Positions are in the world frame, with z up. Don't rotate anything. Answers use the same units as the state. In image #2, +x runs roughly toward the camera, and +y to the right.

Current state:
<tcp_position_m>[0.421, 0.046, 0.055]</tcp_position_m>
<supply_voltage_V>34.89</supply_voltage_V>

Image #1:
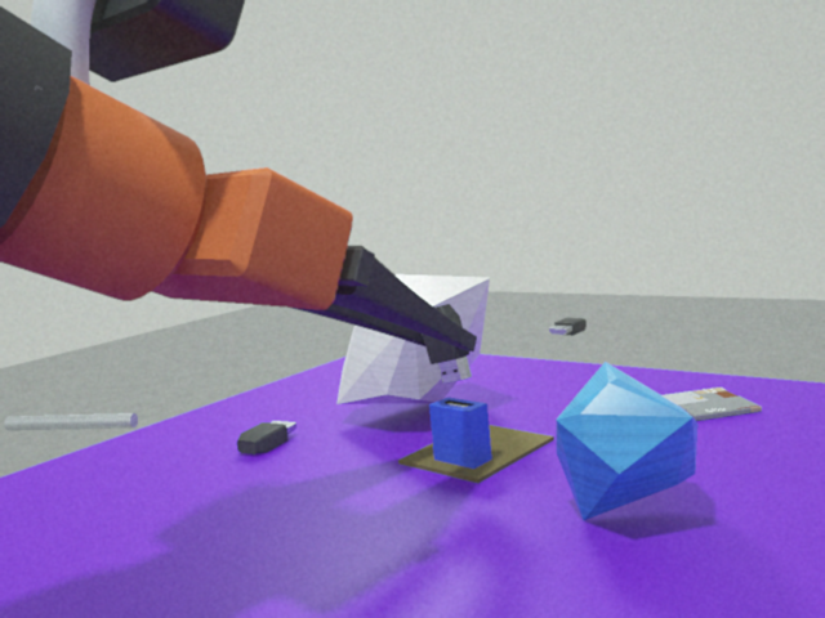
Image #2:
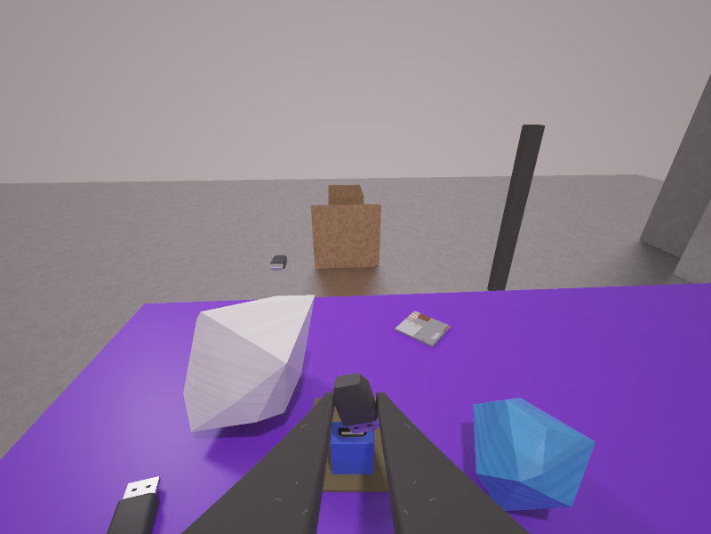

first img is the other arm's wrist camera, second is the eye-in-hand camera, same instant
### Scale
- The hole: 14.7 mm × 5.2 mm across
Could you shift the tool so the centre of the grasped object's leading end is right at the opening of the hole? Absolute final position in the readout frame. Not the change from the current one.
[0.414, 0.040, 0.042]

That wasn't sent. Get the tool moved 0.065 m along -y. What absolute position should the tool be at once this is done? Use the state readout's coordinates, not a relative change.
[0.421, -0.019, 0.055]
